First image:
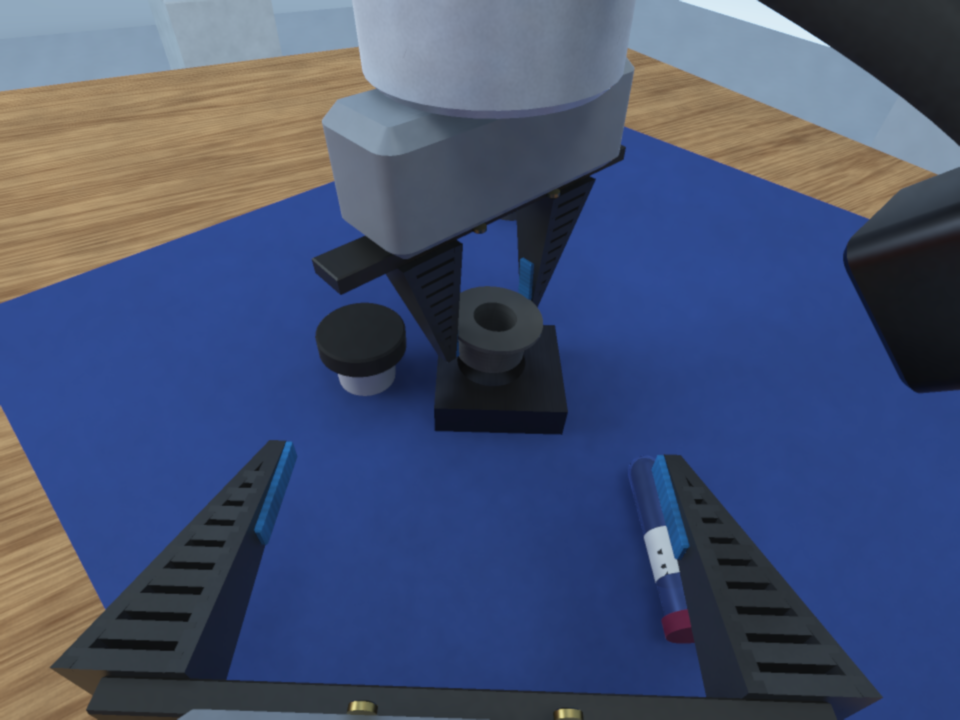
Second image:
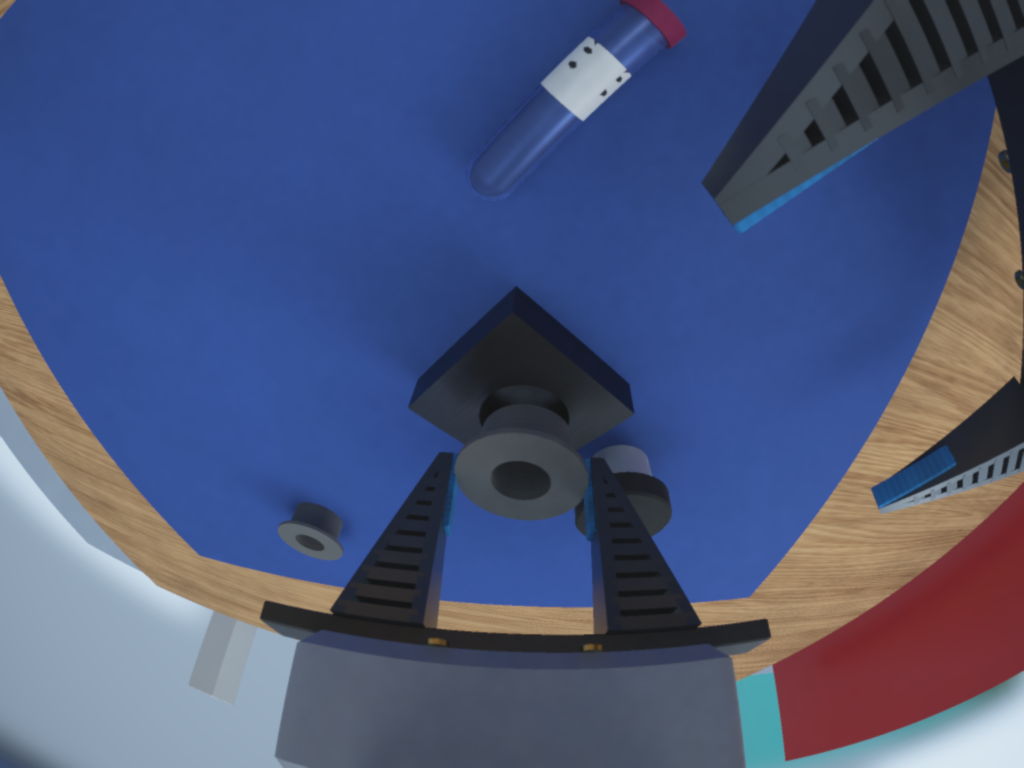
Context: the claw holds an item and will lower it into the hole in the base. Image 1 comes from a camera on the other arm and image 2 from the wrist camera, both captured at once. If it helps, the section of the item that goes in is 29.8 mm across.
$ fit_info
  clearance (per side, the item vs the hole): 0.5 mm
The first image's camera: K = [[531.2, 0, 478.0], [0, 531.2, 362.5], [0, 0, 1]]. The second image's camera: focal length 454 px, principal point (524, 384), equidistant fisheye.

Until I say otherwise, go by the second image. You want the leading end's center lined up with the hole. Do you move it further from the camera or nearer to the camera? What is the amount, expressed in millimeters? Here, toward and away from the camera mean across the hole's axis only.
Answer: Nearer, 0.3 mm
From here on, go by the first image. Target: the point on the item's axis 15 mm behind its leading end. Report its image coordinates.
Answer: (494, 322)
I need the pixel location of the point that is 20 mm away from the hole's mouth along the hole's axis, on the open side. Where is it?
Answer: (494, 327)
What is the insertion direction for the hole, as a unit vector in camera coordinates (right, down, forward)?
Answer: [-0.04, 0.70, 0.72]
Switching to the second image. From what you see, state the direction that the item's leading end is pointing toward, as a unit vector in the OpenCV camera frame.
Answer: [0.10, -0.61, 0.79]
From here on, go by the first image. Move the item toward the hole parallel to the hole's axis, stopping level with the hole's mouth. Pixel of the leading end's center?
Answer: (488, 361)
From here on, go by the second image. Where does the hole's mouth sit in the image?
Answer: (524, 419)
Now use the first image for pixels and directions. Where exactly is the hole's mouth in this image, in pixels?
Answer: (491, 360)
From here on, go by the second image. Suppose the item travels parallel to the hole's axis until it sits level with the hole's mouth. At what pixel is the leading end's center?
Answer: (528, 420)
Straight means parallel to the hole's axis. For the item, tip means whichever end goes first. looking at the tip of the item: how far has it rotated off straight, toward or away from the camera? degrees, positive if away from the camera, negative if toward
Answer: +3°
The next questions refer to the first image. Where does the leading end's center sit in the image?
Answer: (489, 347)
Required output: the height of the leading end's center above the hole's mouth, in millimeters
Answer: 8.4 mm
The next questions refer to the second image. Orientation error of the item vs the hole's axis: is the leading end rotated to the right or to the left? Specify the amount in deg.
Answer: Right, 3°
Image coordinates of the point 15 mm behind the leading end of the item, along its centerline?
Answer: (521, 473)
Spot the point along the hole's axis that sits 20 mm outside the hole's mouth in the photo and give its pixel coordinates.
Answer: (520, 465)
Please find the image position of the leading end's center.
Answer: (526, 438)
